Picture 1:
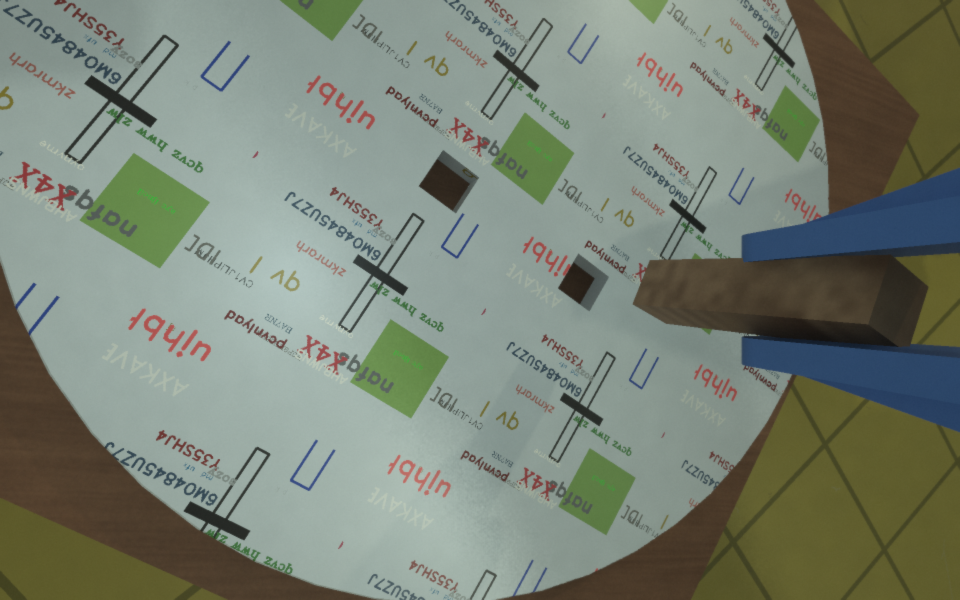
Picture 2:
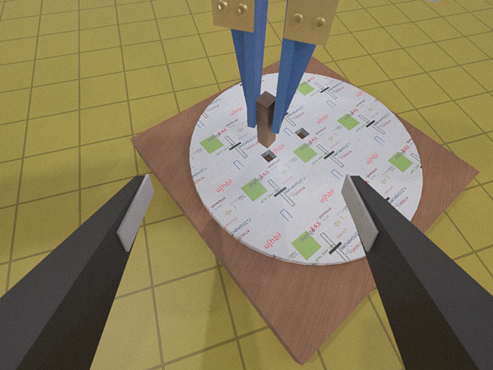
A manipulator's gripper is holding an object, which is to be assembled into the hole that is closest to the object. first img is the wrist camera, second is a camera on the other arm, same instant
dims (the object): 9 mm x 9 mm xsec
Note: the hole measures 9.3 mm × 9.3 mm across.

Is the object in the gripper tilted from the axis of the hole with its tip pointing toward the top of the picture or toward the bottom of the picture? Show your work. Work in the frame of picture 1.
Tip at (658, 292)
30 mm back along its center line: (811, 300)
If it were straight, that would be at (796, 285)
The difference has a component of 15.9 px toward the bottom of the picture
At about 7.28 px/mm, that's 15.9 / 7.28 = 2.2 mm
Its rear end leans asin(2.2 / 30) = 4° that way, so its tip points toward the top of the picture
Final answer: up
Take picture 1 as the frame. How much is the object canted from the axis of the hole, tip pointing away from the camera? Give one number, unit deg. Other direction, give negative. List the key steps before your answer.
If it were straight, the object would be seen about 37° from end-on
It's seen about 43° from end-on
Its rear end leans 43 - 37 = 6° further from the camera, so its tip points nearer to the camera
Final answer: -6
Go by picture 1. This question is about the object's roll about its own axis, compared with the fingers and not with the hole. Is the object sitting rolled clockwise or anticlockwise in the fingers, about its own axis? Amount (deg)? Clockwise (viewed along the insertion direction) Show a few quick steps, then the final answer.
Across its tip, its midline runs from (649, 314) to (666, 270)
Square in the fingers, that would run from (657, 316) to (658, 268)
So it's rolled about 24° clockwise
Final answer: 24° clockwise
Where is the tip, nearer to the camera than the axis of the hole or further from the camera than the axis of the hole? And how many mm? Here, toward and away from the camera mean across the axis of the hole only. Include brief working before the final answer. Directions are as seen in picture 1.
Picture 1: tip at (658, 292), hole at (583, 282)
Picture 2: tip at (266, 141), hole at (268, 155)
Let g be the gap along the axis, d the offset away from picture 1's camera, and s the offset downward in picture 1
s ≈ 3.0 mm
In picture 1 it looks 13.4 mm out along the axis: 0.49 g + 0.87 d - 0.02 s = 13.4
In picture 2 it looks 10.0 mm out along the axis: 0.59 g - 0.8 d + 0.05 s = 10.0
Solving: g = 21.4 mm, d = 3.4 mm
Final answer: 3.4 mm further
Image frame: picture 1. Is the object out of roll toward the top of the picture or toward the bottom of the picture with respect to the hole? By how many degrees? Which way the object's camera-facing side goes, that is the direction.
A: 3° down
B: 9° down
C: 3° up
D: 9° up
B
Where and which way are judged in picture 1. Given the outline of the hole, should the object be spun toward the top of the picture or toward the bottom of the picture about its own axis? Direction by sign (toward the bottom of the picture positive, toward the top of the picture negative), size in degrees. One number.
-9
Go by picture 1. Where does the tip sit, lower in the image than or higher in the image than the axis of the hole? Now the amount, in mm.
3.0 mm lower
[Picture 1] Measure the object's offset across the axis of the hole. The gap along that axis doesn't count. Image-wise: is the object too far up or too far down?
Too far down
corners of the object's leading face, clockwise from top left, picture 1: (649, 259), (682, 280), (666, 323), (632, 304)
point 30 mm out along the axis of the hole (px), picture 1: (672, 274)
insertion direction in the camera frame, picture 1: [-0.33, 0.02, 0.95]
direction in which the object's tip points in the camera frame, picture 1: [-0.42, -0.05, 0.91]
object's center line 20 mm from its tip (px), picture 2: (266, 122)
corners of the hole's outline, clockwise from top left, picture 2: (260, 155), (269, 149), (277, 156), (268, 162)
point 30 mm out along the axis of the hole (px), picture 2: (273, 129)
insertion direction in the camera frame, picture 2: [-0.02, 0.49, 0.87]
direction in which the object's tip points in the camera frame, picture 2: [0.07, 0.42, 0.91]
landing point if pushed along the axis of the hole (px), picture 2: (264, 158)
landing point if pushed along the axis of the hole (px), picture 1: (598, 295)
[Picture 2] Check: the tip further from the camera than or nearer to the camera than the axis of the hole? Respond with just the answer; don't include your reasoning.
nearer
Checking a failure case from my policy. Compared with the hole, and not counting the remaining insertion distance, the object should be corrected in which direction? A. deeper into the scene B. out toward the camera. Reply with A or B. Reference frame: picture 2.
A
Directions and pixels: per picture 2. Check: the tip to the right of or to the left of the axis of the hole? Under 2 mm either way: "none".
left
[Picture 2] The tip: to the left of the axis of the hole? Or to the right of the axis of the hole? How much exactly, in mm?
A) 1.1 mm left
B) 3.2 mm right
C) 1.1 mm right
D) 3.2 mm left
D
